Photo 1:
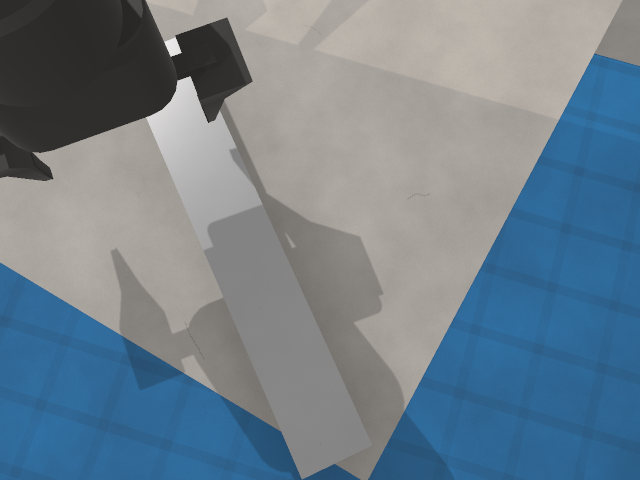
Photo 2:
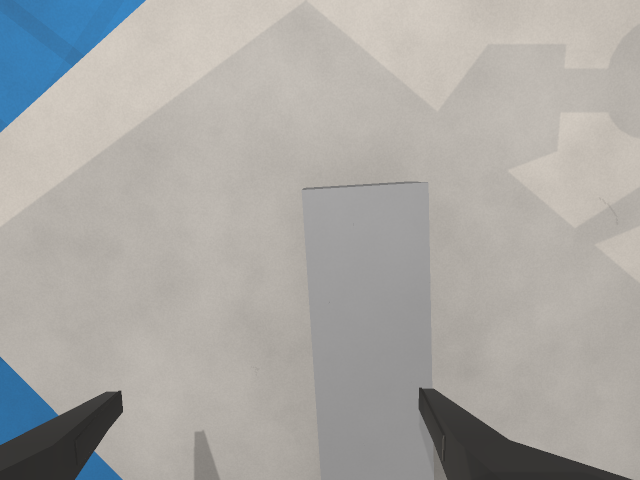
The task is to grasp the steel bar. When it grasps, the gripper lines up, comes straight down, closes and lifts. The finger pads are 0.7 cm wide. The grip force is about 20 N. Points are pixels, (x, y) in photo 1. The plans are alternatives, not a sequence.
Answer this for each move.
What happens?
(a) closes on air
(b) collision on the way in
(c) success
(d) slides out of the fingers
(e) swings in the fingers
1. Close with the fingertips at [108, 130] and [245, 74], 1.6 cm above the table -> e
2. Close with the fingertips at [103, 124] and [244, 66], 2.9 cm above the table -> a
